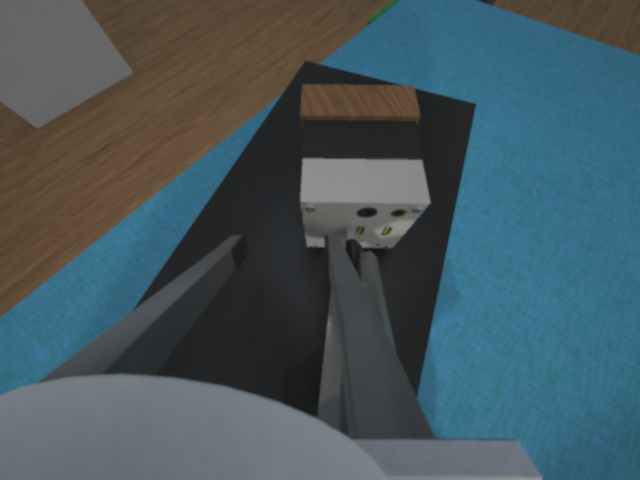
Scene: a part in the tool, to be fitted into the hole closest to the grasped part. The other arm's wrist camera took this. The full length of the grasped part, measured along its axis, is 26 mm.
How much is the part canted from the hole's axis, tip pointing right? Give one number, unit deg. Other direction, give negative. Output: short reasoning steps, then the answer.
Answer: Tip at (353,231)
20 mm back along its center line: (355,258)
If it were straight, that would be at (354,258)
The difference has a component of 0.0 px right
At about 1.5 px/mm, that's 0.0 / 1.5 = 0.0 mm
Its tail end leans asin(0.0 / 20) = 0° that way
Answer: 0
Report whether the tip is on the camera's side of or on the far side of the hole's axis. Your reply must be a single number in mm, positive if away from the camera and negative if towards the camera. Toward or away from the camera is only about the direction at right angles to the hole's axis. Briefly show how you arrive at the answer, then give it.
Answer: Tip at (353,231), hole at (359,230)
Gap along the axis ≈ 1.7 mm
Pushed straight in, it lands at (353,229)
Its miss has a component of 1.6 px towards the camera
Scale that way ≈ 0.59 px/mm
Offset = 1.6 / 0.59 = 2.7 mm
Answer: -2.7
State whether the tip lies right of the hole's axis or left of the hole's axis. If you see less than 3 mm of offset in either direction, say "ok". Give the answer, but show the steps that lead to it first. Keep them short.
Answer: Tip at (353,231), hole at (359,230)
Gap along the axis ≈ 1.7 mm
Pushed straight in, it lands at (353,229)
Its miss has a component of 6.2 px left
Scale that way ≈ 1.42 px/mm
Offset = 6.2 / 1.42 = 4.4 mm
Answer: Left
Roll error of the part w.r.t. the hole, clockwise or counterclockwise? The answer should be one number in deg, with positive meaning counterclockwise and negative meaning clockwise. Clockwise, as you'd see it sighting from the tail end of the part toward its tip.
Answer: 29
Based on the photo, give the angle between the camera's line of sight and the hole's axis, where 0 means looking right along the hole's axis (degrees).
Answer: 65 degrees
